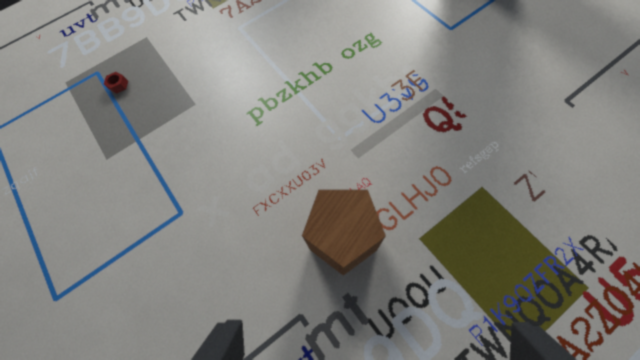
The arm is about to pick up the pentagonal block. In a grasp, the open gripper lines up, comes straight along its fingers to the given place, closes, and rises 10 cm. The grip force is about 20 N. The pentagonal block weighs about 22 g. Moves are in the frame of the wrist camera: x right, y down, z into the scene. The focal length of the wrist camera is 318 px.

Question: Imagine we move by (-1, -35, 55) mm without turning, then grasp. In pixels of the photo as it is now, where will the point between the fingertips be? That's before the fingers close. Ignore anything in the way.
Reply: (352, 214)

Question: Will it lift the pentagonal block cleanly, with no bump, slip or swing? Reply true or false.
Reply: true

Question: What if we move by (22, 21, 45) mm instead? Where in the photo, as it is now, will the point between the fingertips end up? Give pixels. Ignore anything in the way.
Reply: (403, 335)
